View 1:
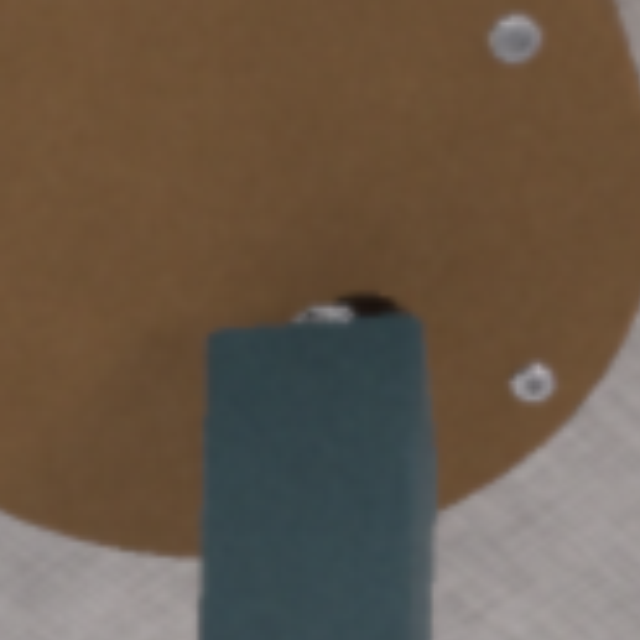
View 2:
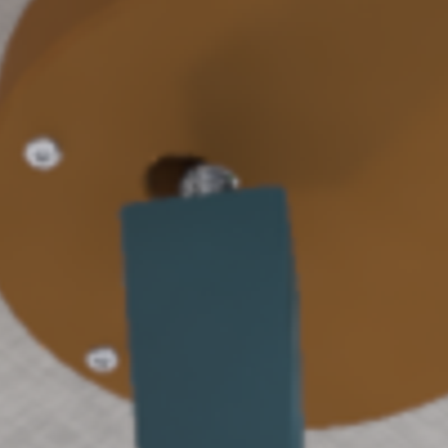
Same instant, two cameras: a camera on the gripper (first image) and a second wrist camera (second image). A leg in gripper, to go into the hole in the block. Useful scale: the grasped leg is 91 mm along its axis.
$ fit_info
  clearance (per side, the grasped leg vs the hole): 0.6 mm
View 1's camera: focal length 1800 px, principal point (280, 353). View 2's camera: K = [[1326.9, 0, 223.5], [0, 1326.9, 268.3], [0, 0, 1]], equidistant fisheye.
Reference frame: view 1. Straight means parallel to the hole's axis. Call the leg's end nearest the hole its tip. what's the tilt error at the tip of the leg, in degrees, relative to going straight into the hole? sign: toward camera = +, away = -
-2°

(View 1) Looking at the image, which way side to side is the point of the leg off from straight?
Right

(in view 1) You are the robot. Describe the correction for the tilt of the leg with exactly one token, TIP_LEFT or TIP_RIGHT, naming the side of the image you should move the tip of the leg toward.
TIP_LEFT

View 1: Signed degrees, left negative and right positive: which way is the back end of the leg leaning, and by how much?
-2°

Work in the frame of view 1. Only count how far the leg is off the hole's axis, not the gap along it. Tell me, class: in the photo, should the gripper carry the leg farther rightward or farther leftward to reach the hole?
It should carry it farther rightward.

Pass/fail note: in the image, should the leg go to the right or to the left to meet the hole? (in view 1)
To the right

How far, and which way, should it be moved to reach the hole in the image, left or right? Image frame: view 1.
3.9 mm right
